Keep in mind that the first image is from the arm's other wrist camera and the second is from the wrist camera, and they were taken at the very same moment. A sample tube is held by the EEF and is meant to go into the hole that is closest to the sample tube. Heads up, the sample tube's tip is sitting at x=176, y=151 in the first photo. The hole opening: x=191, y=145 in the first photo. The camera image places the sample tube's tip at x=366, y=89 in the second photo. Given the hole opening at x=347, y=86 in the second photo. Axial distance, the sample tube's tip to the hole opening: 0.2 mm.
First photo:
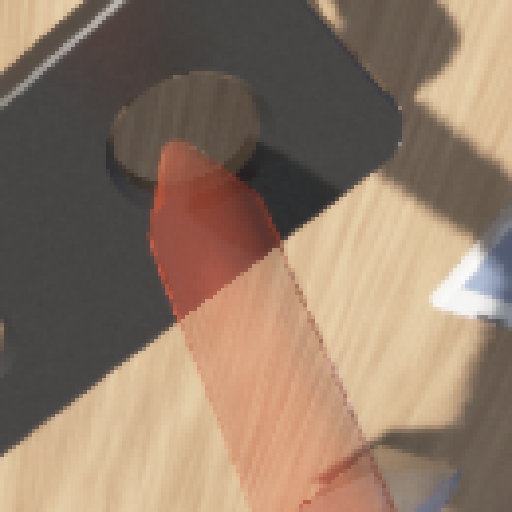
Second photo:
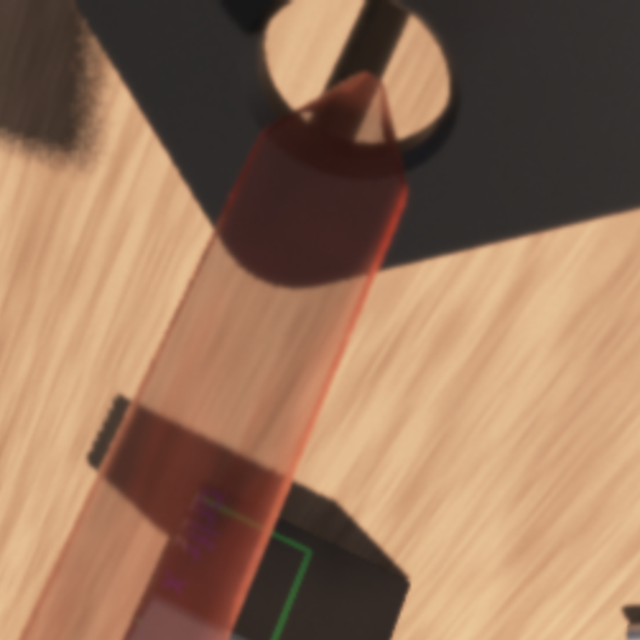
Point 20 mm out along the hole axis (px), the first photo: x=246, y=277
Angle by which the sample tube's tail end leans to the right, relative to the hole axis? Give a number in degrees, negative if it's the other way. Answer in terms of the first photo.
-0.2
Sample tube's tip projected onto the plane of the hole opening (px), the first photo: x=176, y=150
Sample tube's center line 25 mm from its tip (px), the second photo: x=279, y=288
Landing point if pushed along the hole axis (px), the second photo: x=367, y=88
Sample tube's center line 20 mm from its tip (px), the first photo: x=231, y=284
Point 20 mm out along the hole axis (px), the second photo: x=276, y=241
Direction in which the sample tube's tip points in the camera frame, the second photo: [0.36, -0.79, 0.50]
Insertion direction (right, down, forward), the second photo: [0.36, -0.79, 0.50]
